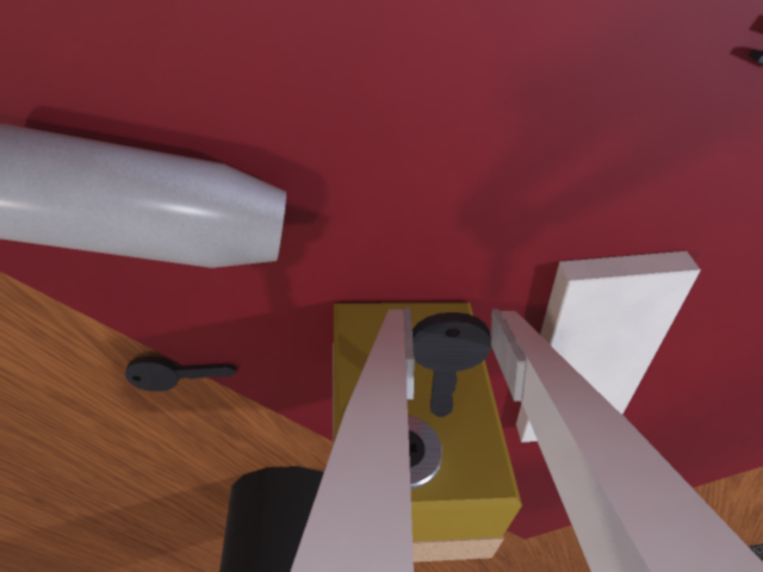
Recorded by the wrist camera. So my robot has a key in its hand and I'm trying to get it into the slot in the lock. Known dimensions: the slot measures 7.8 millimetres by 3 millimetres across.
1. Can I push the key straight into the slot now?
No. Tilt the key's rear end 4° right, pivoting on its tip. Twist it 5° counterclockwise, as seen from its rear end. Shift the key 8.7 mm left and 15.3 mm to the near side. Then guide it straight in.
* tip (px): (440, 413)
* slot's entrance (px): (404, 448)
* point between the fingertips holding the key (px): (450, 324)
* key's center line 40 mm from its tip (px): (450, 337)
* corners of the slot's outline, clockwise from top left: (391, 444), (416, 443), (417, 452), (392, 453)
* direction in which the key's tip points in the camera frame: [0.01, 0.70, 0.72]

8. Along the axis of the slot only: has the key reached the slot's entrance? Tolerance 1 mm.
yes
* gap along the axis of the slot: 0.7 mm
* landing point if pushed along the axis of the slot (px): (440, 414)
